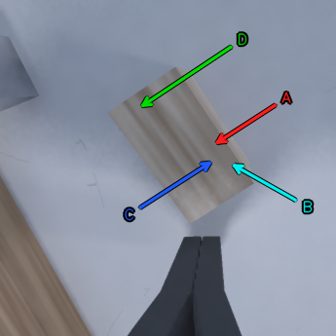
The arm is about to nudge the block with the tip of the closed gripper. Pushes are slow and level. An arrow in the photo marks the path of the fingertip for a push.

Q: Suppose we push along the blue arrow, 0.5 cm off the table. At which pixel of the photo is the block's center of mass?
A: (188, 140)

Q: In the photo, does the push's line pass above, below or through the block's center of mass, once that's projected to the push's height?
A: Below it

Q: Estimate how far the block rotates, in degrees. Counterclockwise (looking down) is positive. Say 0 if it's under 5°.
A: 46
